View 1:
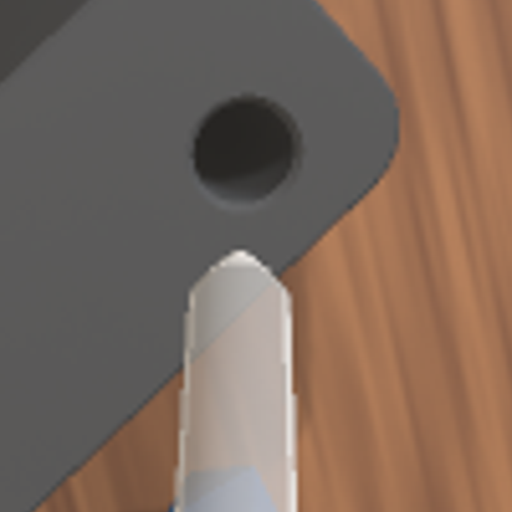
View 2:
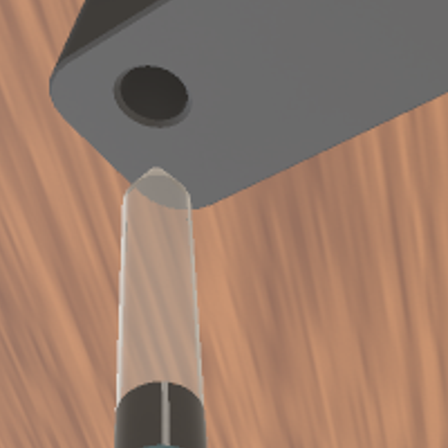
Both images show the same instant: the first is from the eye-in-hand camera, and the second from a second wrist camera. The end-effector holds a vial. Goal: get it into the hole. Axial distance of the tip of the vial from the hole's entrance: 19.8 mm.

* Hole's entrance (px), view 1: [245, 154]
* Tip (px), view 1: [240, 261]
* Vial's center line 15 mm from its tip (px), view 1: [238, 360]
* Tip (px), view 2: [156, 174]
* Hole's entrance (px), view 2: [152, 96]
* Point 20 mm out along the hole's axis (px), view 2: [118, 196]
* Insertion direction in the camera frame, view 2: [0.22, -0.63, 0.74]
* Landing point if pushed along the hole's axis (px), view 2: [187, 75]
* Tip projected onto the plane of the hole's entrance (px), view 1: [195, 206]

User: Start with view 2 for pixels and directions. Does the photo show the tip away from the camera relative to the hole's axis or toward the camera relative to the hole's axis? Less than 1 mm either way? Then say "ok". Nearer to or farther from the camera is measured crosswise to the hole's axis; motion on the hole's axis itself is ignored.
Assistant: Toward

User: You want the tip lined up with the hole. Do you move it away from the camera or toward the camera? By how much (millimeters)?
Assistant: Away, 6 mm

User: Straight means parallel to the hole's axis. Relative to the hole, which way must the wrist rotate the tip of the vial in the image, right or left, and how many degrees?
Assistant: Right, 9 degrees

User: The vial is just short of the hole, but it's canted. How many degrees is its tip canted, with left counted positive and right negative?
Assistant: +9°

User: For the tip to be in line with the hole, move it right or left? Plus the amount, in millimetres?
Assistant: Left, 4 mm

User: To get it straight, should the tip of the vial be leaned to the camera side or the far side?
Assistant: Lean it 17° to the camera side.

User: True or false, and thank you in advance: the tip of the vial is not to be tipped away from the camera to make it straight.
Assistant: True

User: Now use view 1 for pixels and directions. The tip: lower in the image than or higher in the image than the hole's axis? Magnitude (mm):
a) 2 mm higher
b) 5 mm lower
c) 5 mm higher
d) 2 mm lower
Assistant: b

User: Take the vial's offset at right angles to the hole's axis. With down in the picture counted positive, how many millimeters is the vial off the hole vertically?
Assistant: 5 mm
